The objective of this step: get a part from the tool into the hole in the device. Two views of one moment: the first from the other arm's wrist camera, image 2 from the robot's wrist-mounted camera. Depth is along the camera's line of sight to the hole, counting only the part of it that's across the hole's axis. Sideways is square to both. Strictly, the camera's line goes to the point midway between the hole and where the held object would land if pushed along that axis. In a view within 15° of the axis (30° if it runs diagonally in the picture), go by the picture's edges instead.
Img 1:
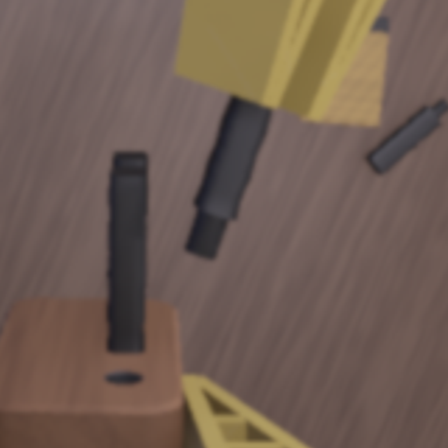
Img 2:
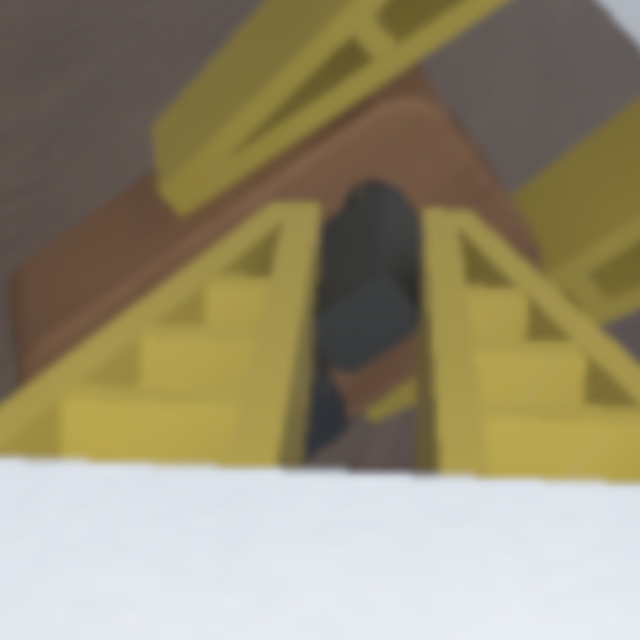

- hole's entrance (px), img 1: (123, 377)
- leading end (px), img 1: (199, 254)
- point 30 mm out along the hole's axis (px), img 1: (127, 135)
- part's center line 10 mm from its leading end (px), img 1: (226, 174)
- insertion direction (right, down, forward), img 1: [-0.02, 0.97, 0.25]
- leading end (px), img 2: (371, 209)
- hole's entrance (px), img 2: (370, 204)
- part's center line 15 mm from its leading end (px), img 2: (368, 264)
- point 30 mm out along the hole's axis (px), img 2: (453, 384)
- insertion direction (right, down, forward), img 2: [-0.25, -0.35, 0.90]
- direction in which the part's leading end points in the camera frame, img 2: [-0.03, -0.15, 0.99]
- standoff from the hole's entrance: 16 mm
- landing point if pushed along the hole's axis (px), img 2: (331, 123)
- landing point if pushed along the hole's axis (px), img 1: (195, 384)

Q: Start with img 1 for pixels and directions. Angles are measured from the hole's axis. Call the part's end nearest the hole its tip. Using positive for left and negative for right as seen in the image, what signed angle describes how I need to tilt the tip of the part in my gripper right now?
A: -17.1°

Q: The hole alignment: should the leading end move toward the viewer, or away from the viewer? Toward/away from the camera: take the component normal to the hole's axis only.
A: away

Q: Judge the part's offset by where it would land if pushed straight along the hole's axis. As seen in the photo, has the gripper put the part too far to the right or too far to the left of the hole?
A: It has put it too far to the right.

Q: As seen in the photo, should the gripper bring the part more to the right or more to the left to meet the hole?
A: It should bring it more to the left.

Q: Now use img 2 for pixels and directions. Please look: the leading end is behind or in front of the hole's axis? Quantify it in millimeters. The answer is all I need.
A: 9 mm in front

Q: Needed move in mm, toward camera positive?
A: -9 mm
